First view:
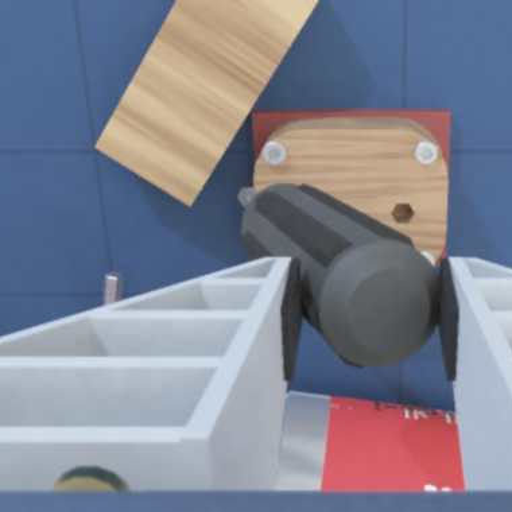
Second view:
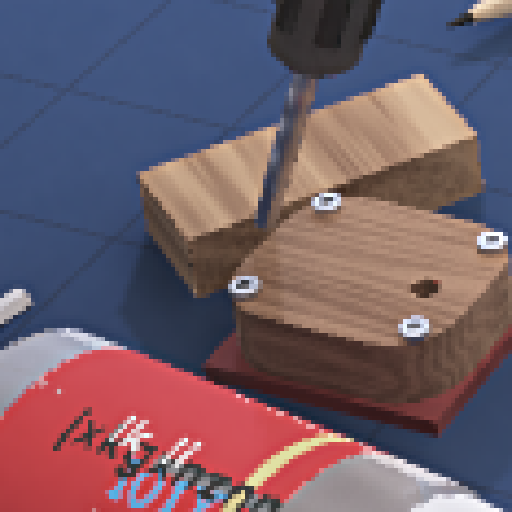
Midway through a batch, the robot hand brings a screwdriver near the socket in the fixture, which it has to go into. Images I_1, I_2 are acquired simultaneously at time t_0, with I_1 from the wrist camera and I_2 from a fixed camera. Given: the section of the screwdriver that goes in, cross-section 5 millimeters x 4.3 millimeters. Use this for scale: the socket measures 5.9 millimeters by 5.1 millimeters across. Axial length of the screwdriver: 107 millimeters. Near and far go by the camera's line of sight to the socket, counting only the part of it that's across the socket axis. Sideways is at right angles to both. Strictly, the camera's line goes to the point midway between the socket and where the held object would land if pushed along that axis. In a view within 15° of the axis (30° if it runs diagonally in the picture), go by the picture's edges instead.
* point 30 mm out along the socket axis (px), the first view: [407, 255]

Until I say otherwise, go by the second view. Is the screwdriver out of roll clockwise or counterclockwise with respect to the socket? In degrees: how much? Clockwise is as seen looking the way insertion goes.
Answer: 0°
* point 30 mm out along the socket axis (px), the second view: [407, 161]
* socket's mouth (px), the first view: [402, 213]

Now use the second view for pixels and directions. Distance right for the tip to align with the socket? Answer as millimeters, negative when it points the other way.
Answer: 27.0

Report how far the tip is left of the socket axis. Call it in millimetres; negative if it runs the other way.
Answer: 27.0
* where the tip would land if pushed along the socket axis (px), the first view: [248, 194]
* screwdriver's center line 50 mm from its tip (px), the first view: [292, 232]
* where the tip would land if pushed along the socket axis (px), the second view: [266, 230]
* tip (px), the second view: [264, 223]

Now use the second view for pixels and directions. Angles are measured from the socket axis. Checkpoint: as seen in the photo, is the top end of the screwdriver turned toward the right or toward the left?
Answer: right

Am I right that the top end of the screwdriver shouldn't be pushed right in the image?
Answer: Yes
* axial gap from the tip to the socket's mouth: 1.9 mm
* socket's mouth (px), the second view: [424, 287]

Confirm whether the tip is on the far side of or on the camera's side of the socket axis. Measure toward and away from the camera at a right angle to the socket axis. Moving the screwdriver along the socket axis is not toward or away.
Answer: far side

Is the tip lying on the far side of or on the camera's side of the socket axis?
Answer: far side
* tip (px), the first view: [247, 196]
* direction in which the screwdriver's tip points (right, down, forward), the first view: [-0.31, -0.27, 0.91]
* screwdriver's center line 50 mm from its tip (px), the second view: [322, 19]
